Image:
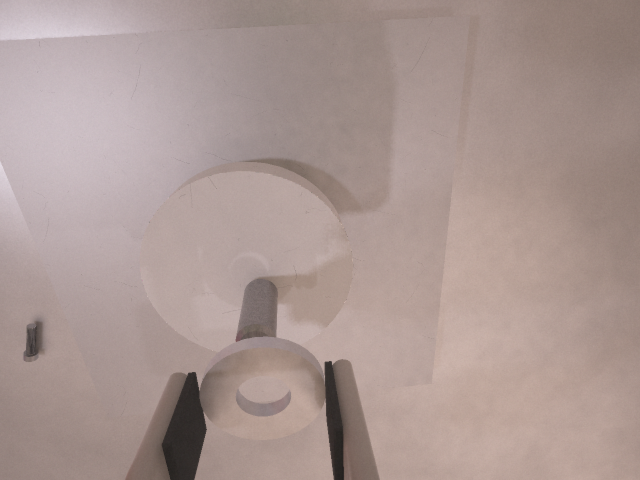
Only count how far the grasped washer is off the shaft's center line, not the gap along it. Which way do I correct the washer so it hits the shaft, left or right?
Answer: left

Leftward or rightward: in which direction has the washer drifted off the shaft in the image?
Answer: Rightward

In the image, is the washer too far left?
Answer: No

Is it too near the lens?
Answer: No
